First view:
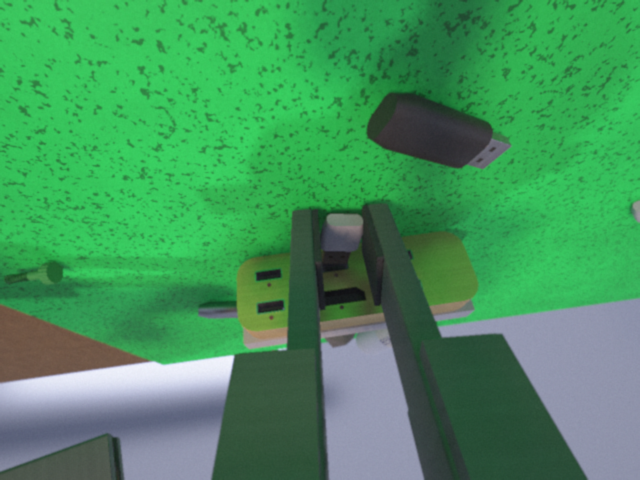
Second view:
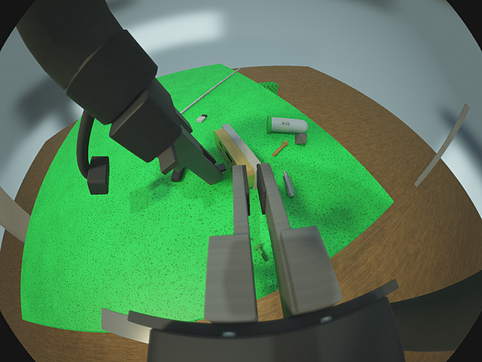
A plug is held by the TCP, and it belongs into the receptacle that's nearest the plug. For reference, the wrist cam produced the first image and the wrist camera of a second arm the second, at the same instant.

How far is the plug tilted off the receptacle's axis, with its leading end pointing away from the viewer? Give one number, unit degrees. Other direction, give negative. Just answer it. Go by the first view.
-8
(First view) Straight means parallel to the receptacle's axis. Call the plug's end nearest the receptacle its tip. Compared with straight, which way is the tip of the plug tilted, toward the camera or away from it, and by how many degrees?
Toward the camera, 8°
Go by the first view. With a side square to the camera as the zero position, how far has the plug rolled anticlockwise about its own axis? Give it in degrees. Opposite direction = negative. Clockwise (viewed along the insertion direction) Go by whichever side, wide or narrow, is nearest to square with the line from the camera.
18
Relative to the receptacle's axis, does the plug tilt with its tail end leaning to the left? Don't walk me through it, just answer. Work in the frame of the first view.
no
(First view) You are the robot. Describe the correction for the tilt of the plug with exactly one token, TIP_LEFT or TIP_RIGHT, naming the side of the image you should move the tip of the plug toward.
TIP_RIGHT
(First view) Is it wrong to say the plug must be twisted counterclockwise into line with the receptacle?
No
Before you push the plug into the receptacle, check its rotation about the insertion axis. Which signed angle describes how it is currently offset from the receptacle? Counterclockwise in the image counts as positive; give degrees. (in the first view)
-4°
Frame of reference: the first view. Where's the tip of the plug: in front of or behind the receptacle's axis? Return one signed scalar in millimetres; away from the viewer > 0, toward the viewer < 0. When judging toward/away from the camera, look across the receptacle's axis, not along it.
0.0
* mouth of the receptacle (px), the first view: (334, 265)
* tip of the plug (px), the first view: (334, 259)
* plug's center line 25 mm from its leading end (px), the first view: (343, 226)
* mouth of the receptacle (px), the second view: (229, 165)
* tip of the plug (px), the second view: (225, 166)
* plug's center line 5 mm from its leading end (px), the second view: (222, 167)
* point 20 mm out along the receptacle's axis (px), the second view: (216, 169)
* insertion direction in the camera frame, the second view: [0.90, -0.34, 0.27]
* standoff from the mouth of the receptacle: 6.6 mm
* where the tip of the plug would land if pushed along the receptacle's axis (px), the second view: (229, 165)
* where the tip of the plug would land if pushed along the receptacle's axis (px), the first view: (334, 265)
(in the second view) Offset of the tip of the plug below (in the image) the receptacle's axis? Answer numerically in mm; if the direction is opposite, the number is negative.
0.0
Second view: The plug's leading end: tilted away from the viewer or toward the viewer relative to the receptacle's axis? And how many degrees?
toward, 12 degrees
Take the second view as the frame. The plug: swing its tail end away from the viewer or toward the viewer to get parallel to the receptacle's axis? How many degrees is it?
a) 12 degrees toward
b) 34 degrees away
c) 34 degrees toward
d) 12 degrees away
a
